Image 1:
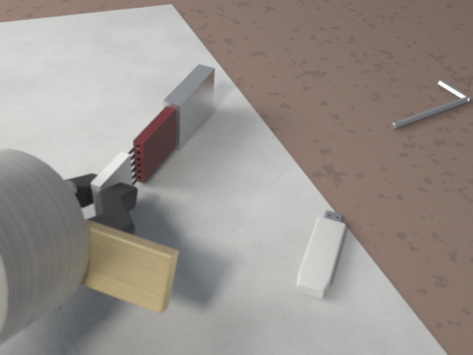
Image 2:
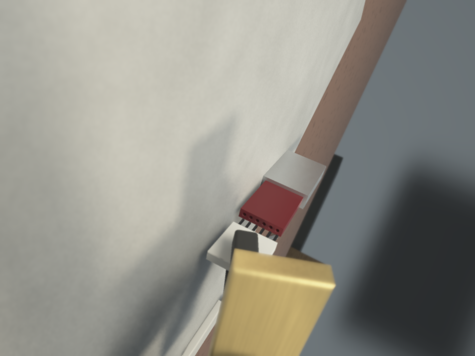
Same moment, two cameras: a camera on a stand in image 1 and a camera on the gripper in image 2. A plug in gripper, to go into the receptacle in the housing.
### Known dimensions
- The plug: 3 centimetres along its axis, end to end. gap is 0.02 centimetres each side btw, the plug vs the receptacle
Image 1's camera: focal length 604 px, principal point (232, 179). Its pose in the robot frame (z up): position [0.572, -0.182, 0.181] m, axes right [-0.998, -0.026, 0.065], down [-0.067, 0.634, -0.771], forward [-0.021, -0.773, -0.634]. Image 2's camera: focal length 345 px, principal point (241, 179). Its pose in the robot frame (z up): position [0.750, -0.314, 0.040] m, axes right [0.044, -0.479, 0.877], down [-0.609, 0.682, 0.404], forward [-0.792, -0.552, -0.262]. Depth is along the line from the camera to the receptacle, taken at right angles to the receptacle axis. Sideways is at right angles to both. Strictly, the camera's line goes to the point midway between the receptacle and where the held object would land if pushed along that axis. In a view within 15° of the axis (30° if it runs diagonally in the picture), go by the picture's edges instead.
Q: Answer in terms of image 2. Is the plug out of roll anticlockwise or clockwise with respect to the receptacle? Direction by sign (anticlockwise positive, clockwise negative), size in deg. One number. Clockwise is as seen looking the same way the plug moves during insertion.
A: 1

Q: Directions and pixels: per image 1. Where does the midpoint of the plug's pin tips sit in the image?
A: (135, 164)

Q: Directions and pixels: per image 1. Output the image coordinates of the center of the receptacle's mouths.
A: (138, 162)

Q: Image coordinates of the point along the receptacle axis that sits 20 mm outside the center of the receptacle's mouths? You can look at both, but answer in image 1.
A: (115, 188)

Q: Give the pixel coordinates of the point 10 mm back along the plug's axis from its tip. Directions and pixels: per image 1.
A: (123, 177)

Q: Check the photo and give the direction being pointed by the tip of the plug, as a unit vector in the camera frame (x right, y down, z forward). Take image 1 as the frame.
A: [0.38, -0.57, 0.73]

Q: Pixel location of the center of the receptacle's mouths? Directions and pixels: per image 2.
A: (260, 222)

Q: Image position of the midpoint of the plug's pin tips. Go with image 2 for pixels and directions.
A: (259, 227)

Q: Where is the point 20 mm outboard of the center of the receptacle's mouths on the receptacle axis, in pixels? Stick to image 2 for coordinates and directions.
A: (242, 246)

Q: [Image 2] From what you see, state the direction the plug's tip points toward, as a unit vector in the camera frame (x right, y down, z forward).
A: [0.43, -0.42, 0.80]

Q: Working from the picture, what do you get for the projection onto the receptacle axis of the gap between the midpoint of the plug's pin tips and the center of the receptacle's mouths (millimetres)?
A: 3 mm

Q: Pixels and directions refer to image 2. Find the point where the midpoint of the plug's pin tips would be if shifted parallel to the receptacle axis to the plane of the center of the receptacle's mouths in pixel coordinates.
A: (262, 223)

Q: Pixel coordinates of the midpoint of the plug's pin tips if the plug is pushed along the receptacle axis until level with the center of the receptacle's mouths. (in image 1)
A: (138, 160)
